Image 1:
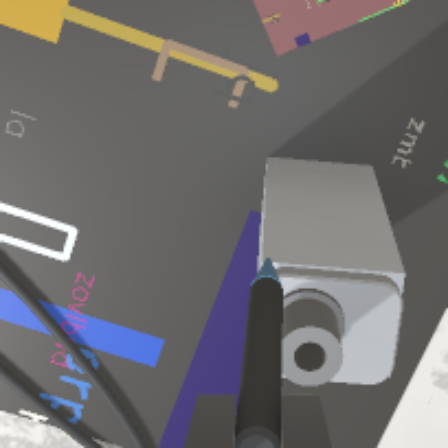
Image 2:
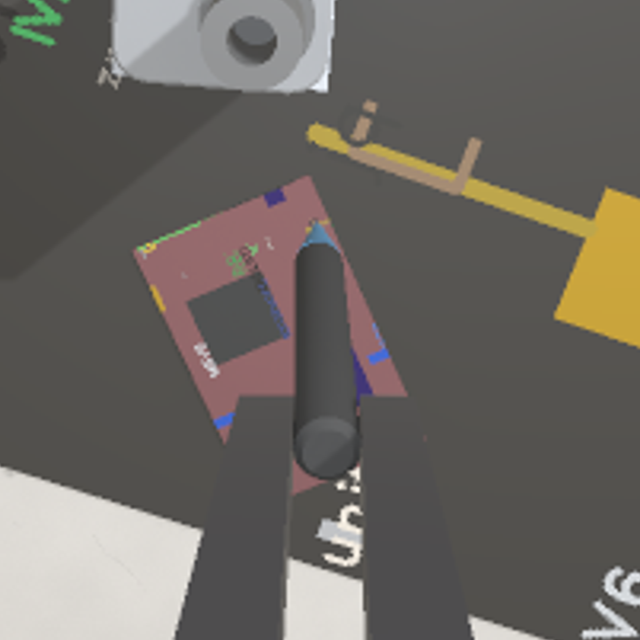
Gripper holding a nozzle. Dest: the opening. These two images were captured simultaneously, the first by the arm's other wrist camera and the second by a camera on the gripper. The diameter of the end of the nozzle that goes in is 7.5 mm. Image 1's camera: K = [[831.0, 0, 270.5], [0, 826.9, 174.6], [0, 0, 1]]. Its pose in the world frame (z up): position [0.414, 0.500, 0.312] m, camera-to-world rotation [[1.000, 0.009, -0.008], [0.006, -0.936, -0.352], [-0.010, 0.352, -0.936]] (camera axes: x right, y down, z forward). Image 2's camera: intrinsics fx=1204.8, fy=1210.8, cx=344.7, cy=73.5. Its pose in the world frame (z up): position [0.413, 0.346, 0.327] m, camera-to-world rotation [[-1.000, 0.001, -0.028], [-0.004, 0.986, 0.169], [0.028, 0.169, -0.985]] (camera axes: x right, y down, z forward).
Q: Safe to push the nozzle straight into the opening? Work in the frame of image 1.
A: No. Move the nozzle 10 mm to the right and 31 mm further from the camera. Then slide it straight in.
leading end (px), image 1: (268, 260)
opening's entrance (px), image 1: (309, 356)
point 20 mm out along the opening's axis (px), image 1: (313, 397)
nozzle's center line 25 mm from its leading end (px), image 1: (265, 306)
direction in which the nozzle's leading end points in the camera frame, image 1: [0.02, -0.31, 0.95]
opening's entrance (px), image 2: (251, 41)
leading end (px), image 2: (316, 227)
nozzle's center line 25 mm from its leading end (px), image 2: (319, 282)
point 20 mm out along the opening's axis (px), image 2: (244, 69)
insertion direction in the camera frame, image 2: [-0.02, -0.24, 0.97]
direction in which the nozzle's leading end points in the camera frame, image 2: [-0.04, -0.21, 0.98]
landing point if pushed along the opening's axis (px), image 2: (317, 211)
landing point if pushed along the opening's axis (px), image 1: (268, 249)
